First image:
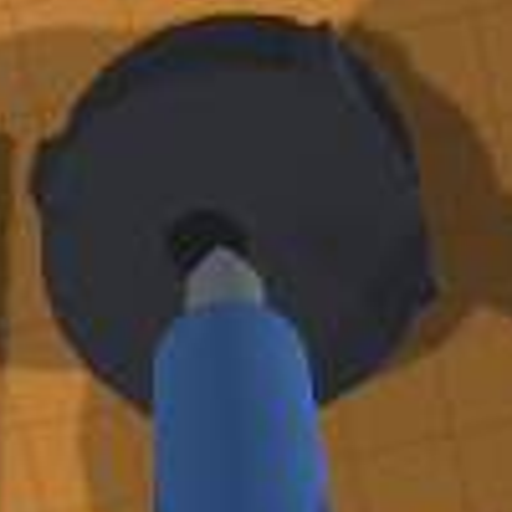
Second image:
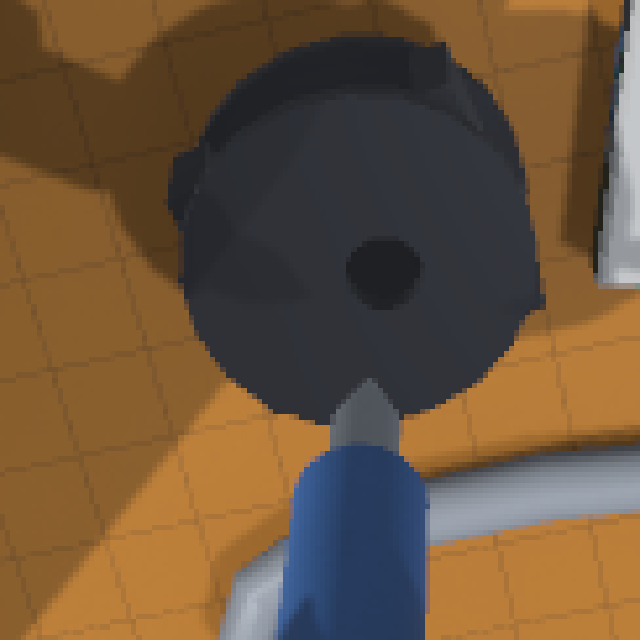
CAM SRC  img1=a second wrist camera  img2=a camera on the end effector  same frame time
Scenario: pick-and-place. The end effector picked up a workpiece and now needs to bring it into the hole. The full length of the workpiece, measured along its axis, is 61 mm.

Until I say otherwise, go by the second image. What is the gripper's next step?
Swing the workpiece's tail end 2° to the right, pivoting on its leading end. Shift the workpiece 1.3 mm to the right and 4.0 mm toward the viewer. Then slide it straight in.
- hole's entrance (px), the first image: [206, 249]
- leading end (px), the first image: [221, 251]
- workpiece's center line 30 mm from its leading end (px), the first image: [236, 446]
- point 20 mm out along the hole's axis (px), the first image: [201, 362]
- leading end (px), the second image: [369, 382]
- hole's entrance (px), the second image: [384, 273]
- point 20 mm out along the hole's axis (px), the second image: [388, 383]
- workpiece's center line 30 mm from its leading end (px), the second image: [355, 578]
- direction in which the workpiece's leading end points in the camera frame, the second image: [0.04, -0.52, 0.85]
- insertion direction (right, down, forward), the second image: [0.00, -0.52, 0.85]
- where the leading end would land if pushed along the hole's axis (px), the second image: [368, 322]
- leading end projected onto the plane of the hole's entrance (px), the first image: [222, 194]
